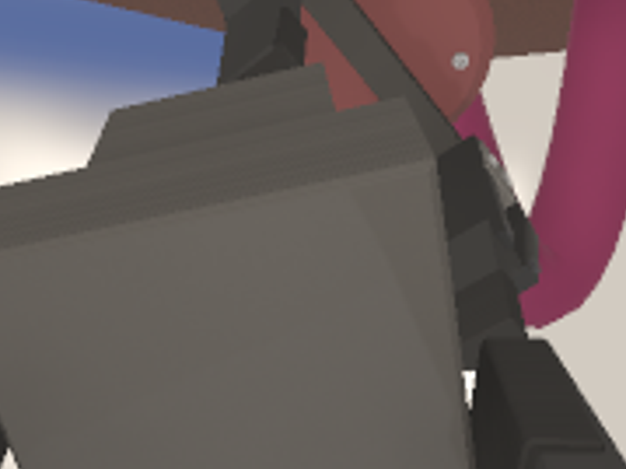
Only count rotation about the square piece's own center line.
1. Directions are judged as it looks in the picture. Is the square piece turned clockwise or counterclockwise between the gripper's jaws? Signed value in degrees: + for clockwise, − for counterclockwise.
-14
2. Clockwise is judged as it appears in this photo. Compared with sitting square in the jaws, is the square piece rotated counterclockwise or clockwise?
counterclockwise
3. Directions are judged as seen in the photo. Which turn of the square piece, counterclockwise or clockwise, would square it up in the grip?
clockwise
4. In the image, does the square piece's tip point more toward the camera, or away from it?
away
